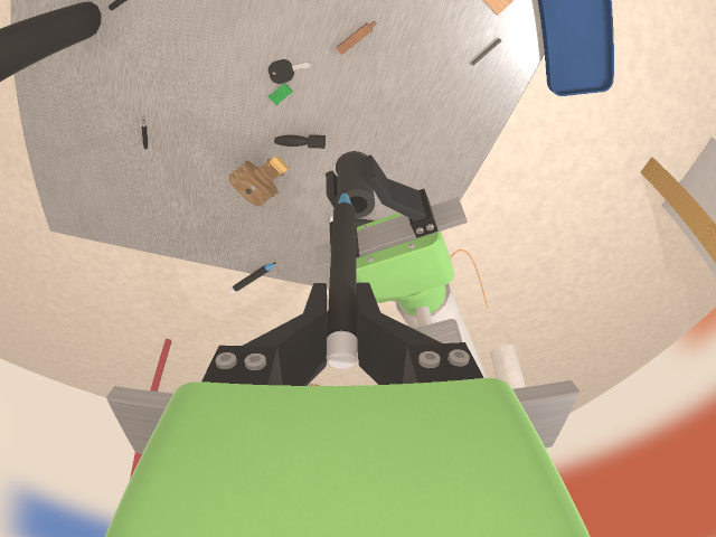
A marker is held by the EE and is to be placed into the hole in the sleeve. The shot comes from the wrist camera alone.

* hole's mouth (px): x=356, y=204
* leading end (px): x=344, y=190
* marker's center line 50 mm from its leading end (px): x=343, y=248
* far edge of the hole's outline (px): x=356, y=213
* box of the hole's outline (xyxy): [345, 196, 367, 213]
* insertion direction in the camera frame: [-0.02, -0.79, 0.62]
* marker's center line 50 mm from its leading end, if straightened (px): x=346, y=252
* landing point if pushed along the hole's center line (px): x=344, y=190
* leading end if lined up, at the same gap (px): x=356, y=205

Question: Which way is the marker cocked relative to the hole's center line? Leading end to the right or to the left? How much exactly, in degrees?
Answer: right, 1.3°

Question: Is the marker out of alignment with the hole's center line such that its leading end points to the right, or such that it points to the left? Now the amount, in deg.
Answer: right, 1.3°

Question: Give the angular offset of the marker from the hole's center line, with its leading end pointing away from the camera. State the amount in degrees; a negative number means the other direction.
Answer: 3.1

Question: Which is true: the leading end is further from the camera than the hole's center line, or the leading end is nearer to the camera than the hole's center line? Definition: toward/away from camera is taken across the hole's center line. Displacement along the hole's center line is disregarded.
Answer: nearer

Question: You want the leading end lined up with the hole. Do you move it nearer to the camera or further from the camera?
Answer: further
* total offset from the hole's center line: 14 mm
